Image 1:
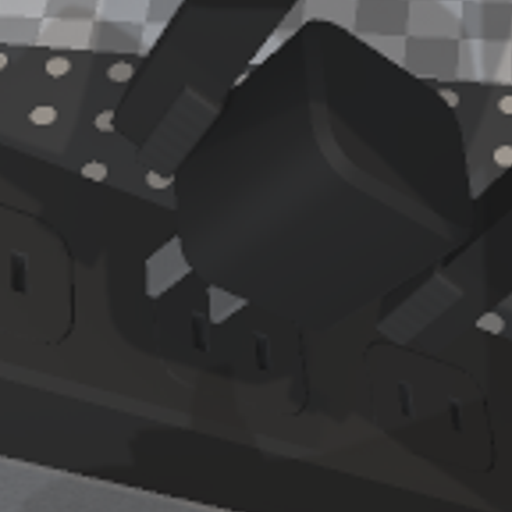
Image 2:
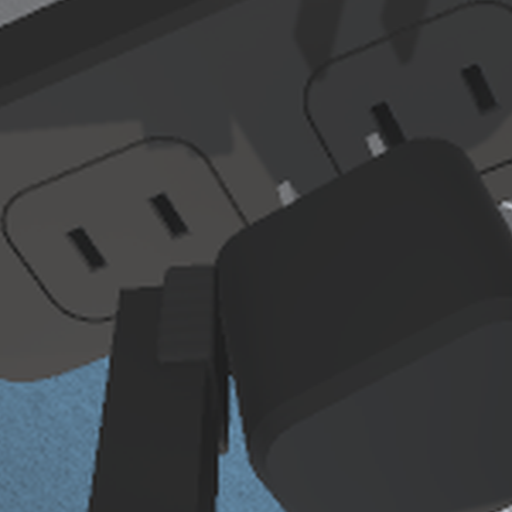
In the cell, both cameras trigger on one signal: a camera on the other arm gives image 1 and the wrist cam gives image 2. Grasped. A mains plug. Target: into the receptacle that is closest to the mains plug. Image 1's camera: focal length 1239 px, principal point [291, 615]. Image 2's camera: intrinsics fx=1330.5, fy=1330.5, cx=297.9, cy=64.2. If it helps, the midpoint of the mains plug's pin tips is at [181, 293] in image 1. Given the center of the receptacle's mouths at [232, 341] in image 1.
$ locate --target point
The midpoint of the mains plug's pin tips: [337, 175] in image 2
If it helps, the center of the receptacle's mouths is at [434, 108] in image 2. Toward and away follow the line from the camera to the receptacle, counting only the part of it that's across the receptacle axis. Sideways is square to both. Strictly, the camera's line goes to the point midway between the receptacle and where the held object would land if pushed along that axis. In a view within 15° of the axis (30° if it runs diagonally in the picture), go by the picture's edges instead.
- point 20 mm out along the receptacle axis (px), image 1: [298, 274]
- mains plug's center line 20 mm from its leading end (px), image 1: [263, 231]
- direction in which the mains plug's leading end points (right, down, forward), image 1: [-0.68, 0.29, 0.67]
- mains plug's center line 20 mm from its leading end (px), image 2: [372, 272]
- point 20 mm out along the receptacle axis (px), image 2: [452, 197]
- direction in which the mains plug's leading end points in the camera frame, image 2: [-0.17, -0.48, 0.86]
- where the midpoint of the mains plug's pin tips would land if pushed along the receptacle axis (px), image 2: [335, 146]
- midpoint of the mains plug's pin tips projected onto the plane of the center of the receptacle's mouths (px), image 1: [161, 316]

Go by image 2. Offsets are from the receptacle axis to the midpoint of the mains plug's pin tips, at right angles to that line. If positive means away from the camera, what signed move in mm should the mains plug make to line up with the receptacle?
-4 mm

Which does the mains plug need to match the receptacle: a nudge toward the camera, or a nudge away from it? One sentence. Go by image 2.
It needs a nudge toward the camera.

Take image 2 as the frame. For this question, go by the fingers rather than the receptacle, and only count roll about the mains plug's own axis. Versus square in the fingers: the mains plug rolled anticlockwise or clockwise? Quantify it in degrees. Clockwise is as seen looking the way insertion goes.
22 degrees anticlockwise

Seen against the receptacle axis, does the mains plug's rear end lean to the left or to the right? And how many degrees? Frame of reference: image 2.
9 degrees right

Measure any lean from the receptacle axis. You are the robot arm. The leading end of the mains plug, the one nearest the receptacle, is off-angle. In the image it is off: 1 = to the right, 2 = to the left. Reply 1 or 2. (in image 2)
2

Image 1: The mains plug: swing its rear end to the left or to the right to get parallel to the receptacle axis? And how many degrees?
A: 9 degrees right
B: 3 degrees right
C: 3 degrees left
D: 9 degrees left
D
